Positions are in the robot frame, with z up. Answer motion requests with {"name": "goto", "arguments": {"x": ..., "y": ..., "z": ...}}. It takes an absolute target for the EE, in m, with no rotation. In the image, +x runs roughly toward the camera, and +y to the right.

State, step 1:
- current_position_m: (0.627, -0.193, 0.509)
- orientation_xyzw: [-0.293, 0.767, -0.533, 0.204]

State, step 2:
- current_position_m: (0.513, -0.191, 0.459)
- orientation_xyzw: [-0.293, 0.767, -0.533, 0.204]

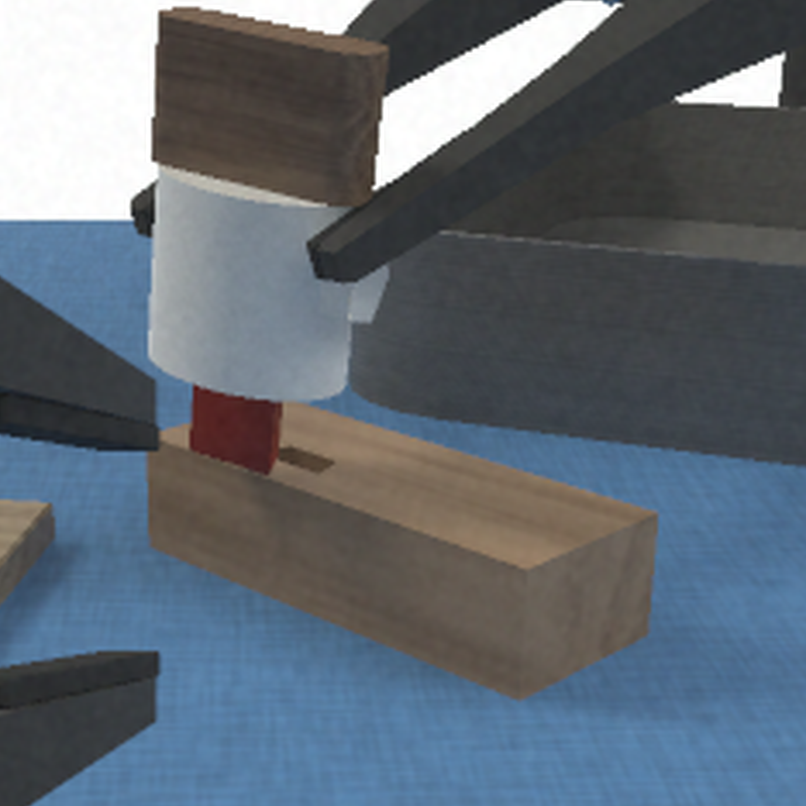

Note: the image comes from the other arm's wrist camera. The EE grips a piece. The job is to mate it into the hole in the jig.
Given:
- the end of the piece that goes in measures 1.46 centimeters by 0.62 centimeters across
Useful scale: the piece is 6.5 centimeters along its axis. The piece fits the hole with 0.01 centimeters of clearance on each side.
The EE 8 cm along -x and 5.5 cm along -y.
{"name": "goto", "arguments": {"x": 0.433, "y": -0.246, "z": 0.459}}
